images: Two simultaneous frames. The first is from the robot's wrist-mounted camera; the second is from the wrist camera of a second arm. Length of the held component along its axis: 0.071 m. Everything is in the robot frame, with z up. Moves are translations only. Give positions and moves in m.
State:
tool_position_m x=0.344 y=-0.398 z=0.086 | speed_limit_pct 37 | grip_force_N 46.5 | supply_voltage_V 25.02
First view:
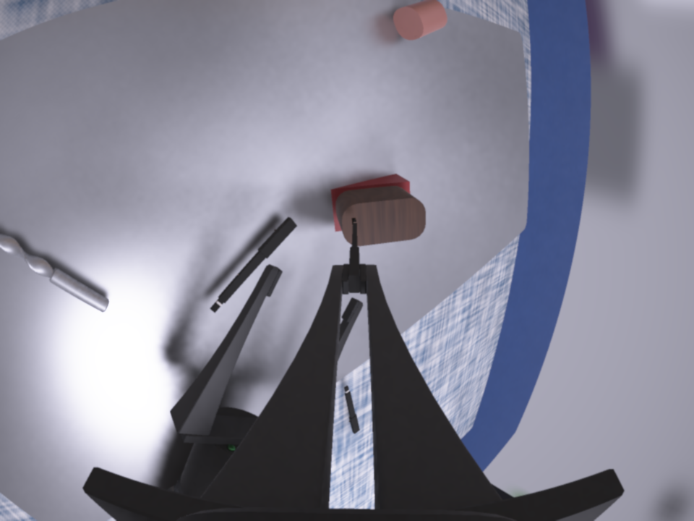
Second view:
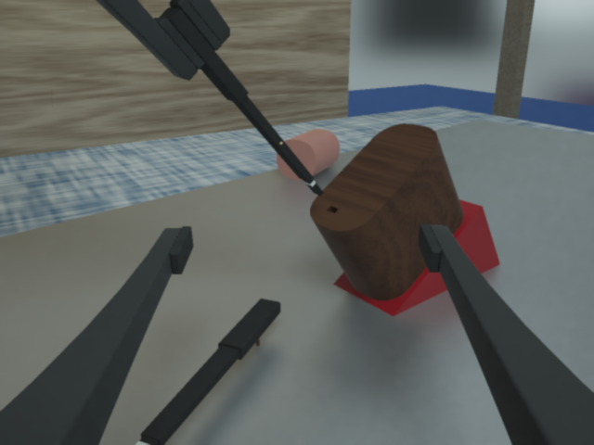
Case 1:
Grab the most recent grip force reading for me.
46.5 N

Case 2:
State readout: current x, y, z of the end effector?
x=0.344 y=-0.398 z=0.086
